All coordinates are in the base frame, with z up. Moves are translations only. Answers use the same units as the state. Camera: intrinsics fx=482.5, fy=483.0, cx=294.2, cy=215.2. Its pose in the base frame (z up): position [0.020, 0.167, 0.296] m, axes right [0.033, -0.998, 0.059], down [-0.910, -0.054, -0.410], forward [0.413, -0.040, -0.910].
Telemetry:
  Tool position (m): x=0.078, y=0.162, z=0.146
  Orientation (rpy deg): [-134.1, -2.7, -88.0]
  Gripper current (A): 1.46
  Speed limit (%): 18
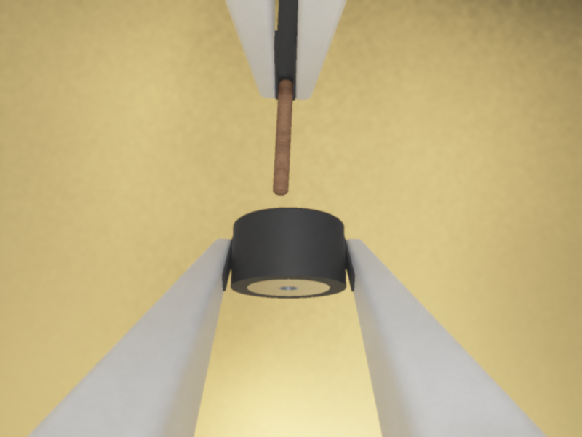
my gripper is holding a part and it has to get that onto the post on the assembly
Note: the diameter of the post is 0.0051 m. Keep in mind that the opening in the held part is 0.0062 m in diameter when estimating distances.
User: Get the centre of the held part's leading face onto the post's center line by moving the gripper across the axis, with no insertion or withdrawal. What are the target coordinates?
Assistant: x=0.077, y=0.165, z=0.150
